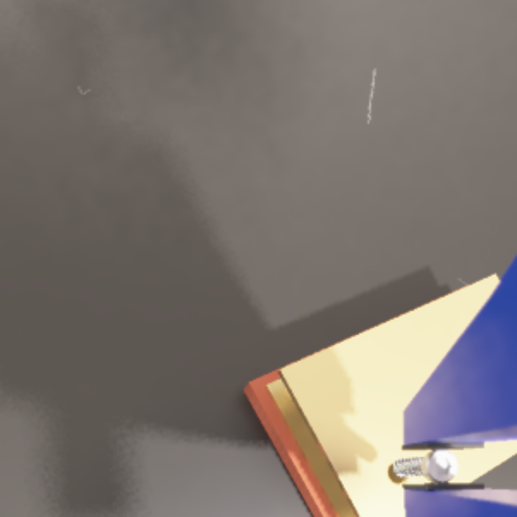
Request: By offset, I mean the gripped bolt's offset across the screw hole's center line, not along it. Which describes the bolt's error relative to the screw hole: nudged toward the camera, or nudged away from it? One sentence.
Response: It's nudged toward the camera.

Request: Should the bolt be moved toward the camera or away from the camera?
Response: away from the camera

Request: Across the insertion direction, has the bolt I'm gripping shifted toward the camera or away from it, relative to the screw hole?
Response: It has shifted toward the camera.

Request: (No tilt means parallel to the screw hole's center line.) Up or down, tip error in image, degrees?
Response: Up 5°

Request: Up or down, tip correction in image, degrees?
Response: Down 5°

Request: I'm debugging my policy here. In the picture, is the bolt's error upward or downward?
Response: Upward

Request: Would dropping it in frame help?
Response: Yes

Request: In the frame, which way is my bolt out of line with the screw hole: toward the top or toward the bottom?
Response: top

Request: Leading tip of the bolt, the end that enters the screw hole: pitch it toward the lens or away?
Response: Toward the lens

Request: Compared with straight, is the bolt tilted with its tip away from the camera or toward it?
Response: It's tilted with its tip away from the camera.
